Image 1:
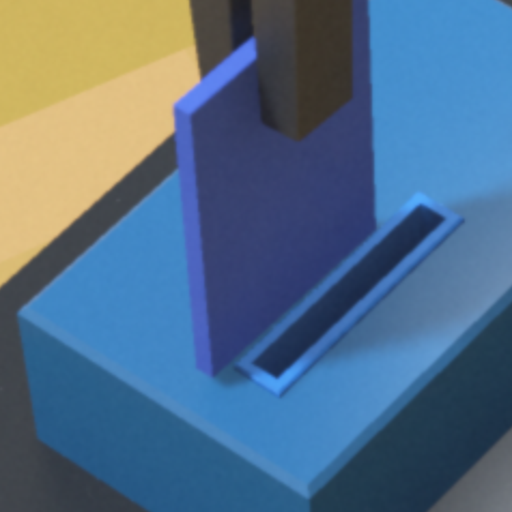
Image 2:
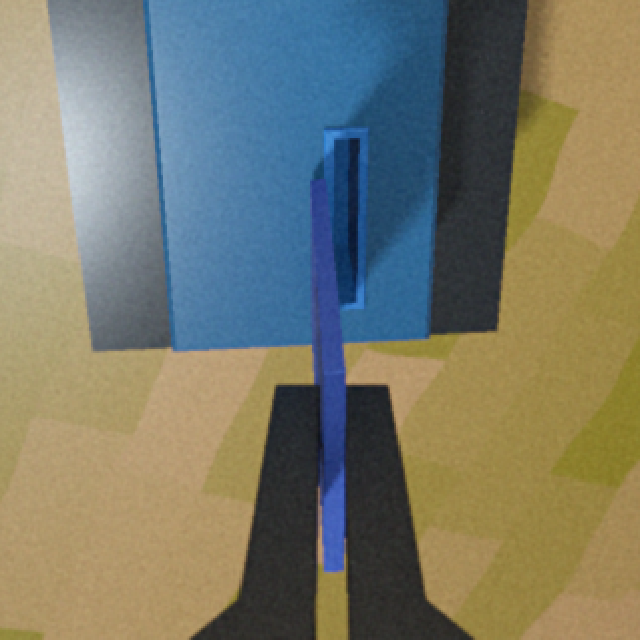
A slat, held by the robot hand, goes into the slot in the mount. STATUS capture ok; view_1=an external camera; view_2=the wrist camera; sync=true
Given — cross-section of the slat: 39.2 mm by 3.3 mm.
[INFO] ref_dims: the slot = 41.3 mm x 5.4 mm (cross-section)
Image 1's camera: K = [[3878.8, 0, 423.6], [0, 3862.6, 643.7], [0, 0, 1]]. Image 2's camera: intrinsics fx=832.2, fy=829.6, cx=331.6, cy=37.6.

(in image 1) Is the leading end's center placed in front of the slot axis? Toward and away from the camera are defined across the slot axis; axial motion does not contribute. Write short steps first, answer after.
Image 1: leading end at [287, 299], slot at [350, 289]
Image 2: leading end at [318, 259], slot at [346, 224]
Let g be the gap along the axis, d the offset away from image 1's camera, and s the offset to the right in image 1
s ≈ -9.7 mm
In image 1 it looks -0.9 mm out along the axis: 0.65 g + 0.76 d + 0.01 s = -0.9
In image 2 it looks 6.2 mm out along the axis: 0.56 g - 0.68 d - 0.47 s = 6.2
Solving: g = 0.8 mm, d = -1.7 mm
Final answer: yes
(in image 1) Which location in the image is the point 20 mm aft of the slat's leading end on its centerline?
[282, 209]
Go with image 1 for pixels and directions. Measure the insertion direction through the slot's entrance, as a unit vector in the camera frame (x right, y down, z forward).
[0.02, 0.57, 0.82]
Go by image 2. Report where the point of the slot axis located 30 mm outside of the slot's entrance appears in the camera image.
[361, 319]
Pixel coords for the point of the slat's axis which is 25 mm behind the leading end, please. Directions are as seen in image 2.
[324, 336]
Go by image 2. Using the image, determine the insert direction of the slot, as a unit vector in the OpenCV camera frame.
[-0.07, -0.36, 0.93]
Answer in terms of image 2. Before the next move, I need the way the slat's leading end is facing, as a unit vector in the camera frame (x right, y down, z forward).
[-0.06, -0.33, 0.94]
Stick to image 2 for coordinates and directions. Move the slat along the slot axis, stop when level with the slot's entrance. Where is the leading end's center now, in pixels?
[318, 257]
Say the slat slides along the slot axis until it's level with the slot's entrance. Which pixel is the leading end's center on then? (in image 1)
[287, 302]
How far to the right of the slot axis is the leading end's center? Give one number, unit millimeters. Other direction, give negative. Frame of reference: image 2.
-6.8
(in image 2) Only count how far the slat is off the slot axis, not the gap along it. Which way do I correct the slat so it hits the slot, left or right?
right
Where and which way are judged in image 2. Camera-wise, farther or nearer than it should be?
Farther
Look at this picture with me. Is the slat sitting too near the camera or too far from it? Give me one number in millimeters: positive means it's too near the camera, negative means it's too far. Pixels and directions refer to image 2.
-7.2 mm
